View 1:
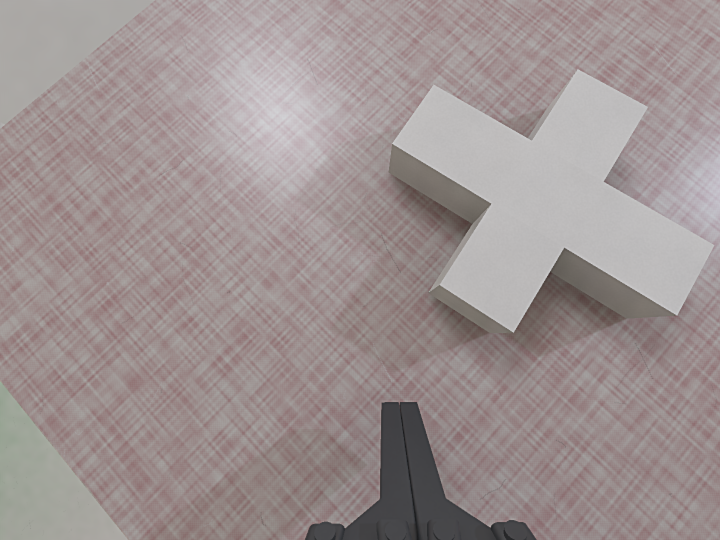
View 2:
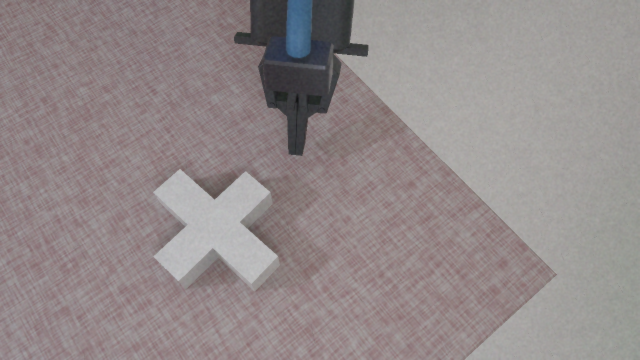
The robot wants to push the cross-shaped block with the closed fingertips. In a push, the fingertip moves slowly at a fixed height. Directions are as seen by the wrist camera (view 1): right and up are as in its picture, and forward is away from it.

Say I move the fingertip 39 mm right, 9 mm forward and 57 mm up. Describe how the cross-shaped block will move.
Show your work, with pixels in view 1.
The push goes from (399, 428) to (500, 263).
In view 1, it goes mostly up.
The center of mass is at (532, 204). Projected to the push's height, it's at (536, 201).
The push's line passes through the center of mass.
Pushing up, through the center of mass, slides it with almost no turn.
Answer: It slides along with almost no turn.

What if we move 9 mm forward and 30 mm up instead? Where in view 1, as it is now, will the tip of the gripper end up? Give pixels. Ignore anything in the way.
(396, 336)

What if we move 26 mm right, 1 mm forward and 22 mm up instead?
(473, 362)
